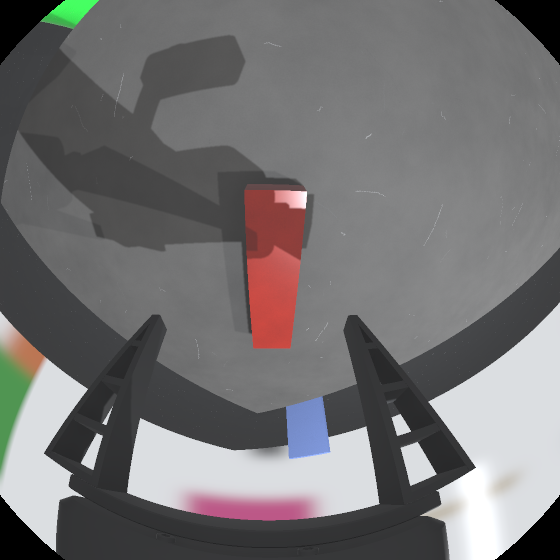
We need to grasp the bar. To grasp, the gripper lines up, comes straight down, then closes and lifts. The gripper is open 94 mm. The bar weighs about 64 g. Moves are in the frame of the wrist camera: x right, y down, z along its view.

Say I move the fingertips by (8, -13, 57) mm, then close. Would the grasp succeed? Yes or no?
Yes

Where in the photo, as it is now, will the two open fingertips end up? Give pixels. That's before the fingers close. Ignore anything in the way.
(210, 292) and (334, 291)

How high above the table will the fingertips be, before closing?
7 mm
